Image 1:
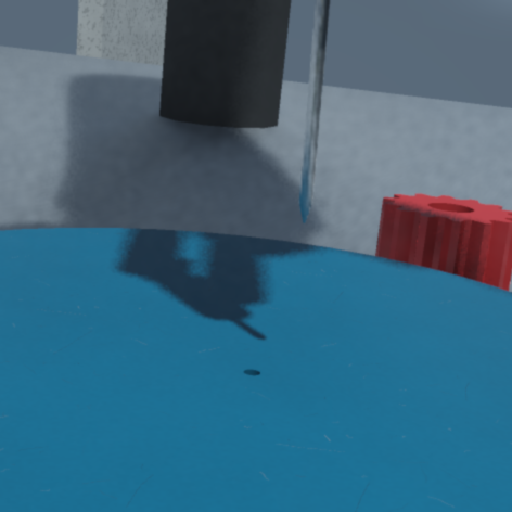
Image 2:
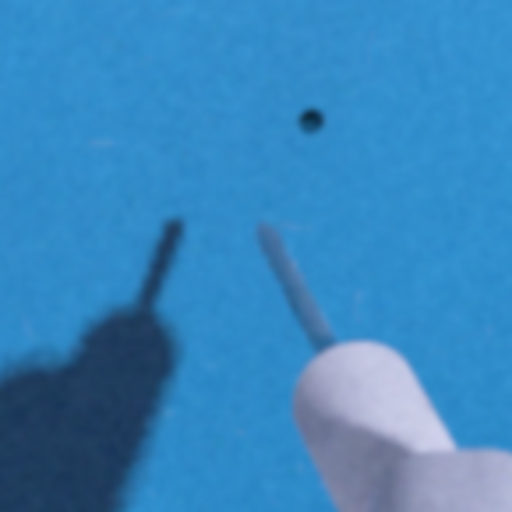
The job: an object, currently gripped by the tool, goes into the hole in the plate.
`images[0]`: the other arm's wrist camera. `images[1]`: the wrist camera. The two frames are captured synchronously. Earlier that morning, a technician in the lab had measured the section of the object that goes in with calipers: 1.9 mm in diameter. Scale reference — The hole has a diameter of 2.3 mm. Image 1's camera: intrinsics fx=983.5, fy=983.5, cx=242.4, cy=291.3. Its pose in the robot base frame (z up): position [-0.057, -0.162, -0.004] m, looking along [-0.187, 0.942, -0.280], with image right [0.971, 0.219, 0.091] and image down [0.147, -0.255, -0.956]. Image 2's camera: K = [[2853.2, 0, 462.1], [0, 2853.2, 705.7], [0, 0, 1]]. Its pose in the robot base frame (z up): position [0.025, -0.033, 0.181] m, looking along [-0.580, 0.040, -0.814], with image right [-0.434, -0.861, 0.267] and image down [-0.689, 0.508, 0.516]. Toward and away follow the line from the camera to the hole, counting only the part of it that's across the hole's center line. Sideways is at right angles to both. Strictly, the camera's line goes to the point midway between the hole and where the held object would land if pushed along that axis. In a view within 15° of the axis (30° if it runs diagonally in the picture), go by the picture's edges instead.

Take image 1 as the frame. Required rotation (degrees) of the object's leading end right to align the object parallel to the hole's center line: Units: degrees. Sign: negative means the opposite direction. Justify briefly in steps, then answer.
Leading end at (304, 223)
20 mm back along its center line: (316, 75)
If it were straight, that would be at (320, 76)
The difference has a component of 3.8 px left
At about 7.53 px/mm, that's 3.8 / 7.53 = 0.5 mm
Its back end leans asin(0.5 / 20) = 1° that way, so its leading end points right
=> -1
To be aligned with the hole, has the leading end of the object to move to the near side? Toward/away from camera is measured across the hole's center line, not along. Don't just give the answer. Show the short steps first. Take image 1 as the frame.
Image 1: leading end at (304, 223), hole at (252, 372)
Image 2: leading end at (258, 221), hole at (311, 121)
Let g be the gap along the axis, d the offset away from image 1's camera, and s the offset to the right in image 1
s ≈ 5.0 mm
In image 1 it looks 21.2 mm out along the axis: 0.93 g + 0.36 d - 0.01 s = 21.2
In image 2 it looks -8.0 mm across the axis (right is positive): -0.99 d - 0.11 s = -8.0
Solving: g = 19.9 mm, d = 7.5 mm
=> Yes
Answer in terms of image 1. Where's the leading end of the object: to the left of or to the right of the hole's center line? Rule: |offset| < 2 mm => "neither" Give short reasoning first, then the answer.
Leading end at (304, 223), hole at (252, 372)
Gap along the axis ≈ 19.9 mm
Pushed straight in, it lands at (289, 357)
Its miss has a component of 35.2 px right
Scale that way ≈ 7.12 px/mm
Offset = 35.2 / 7.12 = 4.9 mm
=> Right
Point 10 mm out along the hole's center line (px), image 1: (259, 303)
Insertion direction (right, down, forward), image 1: [-0.09, 0.96, 0.28]
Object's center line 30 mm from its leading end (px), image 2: (347, 387)
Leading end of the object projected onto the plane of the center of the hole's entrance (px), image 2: (211, 134)
